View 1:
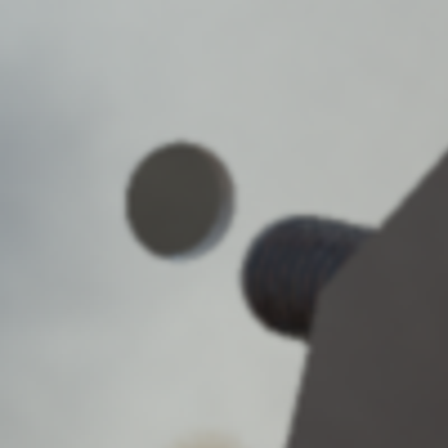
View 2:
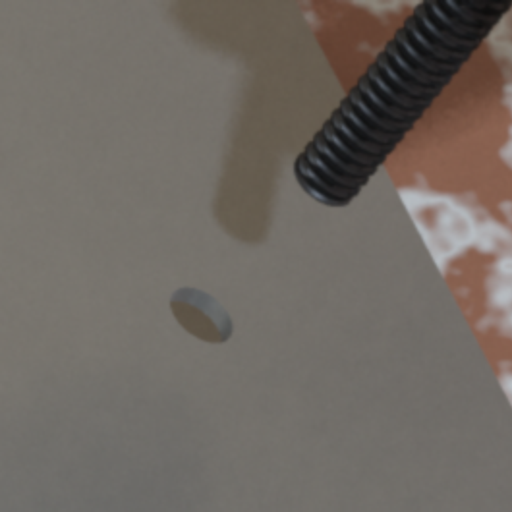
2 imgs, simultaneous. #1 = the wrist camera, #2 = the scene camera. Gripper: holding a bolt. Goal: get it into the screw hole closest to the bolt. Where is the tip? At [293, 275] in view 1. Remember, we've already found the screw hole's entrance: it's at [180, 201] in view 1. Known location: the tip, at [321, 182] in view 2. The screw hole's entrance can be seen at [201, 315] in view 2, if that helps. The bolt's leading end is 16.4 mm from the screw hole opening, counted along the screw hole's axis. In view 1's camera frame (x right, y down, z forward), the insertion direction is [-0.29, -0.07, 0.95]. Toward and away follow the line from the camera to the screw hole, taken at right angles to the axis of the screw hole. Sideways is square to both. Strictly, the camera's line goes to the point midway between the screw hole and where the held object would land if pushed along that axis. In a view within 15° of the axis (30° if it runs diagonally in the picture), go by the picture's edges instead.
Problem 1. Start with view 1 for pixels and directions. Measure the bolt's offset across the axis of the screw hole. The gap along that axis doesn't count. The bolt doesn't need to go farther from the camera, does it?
Yes, it does.
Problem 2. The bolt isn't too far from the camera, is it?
No, it isn't.
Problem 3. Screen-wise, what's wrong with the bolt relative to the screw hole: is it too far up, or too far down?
It's too far down on the screen.
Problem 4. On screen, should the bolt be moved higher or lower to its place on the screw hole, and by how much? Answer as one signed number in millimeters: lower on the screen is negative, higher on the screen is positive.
+2 mm
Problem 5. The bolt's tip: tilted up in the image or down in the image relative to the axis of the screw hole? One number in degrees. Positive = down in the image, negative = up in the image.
0
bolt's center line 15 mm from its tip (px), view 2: [426, 52]
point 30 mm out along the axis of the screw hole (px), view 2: [397, 68]
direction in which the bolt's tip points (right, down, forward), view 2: [-0.41, 0.57, 0.71]
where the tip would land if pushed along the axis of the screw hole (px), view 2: [219, 310]
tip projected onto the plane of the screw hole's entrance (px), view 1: [160, 243]
